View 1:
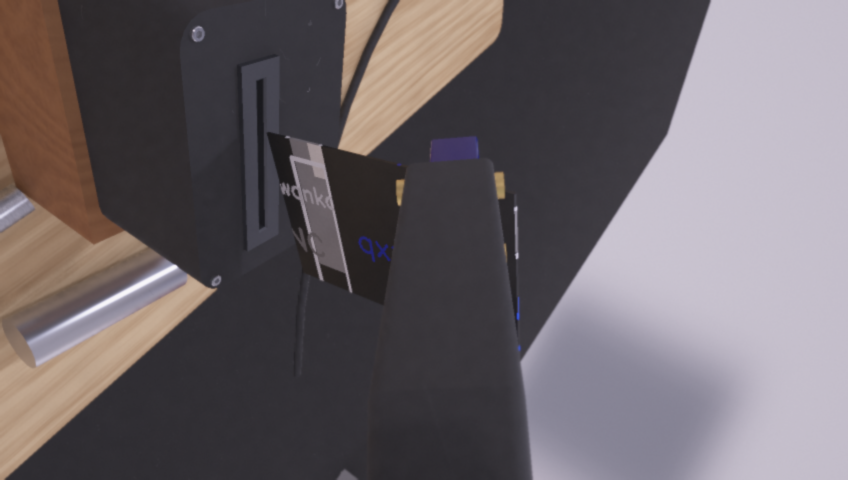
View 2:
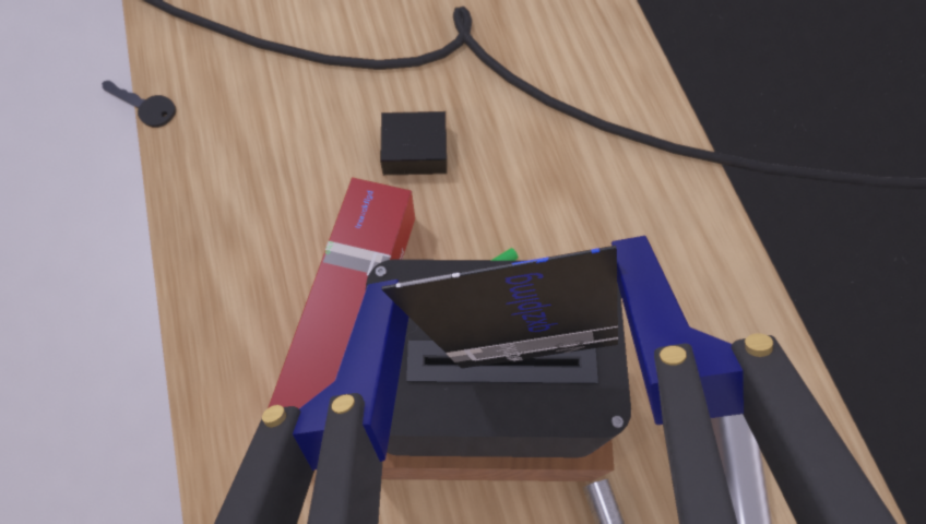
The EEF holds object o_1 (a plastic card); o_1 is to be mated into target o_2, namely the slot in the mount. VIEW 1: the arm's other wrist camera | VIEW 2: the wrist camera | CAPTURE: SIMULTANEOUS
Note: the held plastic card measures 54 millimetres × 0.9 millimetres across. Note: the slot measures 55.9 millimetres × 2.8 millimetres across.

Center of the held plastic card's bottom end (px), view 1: (286, 207)
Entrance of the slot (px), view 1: (262, 160)
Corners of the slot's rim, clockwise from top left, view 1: (257, 81), (264, 79), (266, 227), (260, 230)
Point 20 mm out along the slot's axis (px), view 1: (307, 185)
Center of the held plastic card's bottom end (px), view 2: (538, 355)
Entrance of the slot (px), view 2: (501, 361)
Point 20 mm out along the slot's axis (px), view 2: (505, 346)
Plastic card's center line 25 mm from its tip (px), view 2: (529, 337)
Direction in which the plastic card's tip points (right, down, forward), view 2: [0.22, 0.36, 0.91]
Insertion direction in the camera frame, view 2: [0.00, 0.40, 0.92]
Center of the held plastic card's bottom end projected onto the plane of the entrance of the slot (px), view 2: (534, 365)
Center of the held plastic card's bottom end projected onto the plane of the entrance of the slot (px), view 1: (259, 191)
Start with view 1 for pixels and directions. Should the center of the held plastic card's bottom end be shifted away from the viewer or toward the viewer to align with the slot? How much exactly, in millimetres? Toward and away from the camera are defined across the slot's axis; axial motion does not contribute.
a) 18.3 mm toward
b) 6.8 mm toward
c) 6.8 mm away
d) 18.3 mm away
b
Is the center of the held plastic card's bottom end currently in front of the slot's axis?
No
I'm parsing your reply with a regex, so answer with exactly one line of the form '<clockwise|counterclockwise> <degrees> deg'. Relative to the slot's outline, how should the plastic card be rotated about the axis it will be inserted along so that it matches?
clockwise 6 deg
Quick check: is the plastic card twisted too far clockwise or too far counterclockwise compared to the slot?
counterclockwise
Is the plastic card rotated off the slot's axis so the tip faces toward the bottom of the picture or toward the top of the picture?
Down
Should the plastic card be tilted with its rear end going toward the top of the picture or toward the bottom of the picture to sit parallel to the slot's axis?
Down
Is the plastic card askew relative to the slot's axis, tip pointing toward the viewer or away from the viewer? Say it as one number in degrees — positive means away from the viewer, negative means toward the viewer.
10
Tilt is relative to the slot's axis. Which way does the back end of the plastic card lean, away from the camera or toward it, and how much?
Toward the camera, 10 degrees.
